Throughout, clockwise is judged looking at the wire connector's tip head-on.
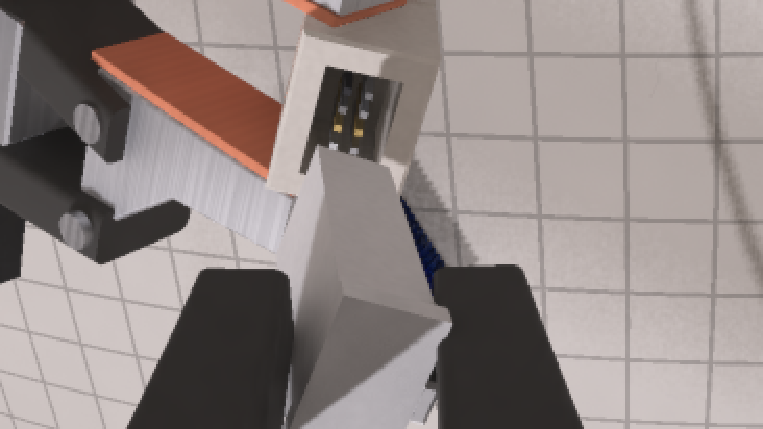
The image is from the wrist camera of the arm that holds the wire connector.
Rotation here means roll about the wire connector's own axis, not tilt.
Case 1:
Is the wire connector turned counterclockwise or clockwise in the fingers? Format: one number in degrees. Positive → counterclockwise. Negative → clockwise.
21.9
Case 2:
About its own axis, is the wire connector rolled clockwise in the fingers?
No
